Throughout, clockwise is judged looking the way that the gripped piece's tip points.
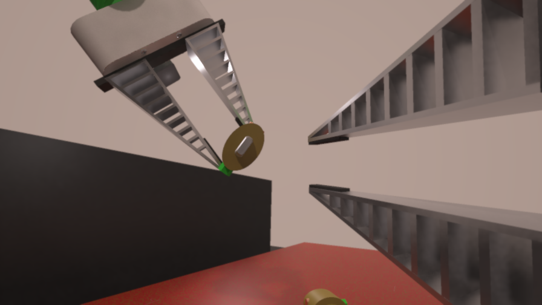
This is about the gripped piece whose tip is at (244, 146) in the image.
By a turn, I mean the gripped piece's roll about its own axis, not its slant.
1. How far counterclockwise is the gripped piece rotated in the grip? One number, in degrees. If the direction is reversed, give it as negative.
-19
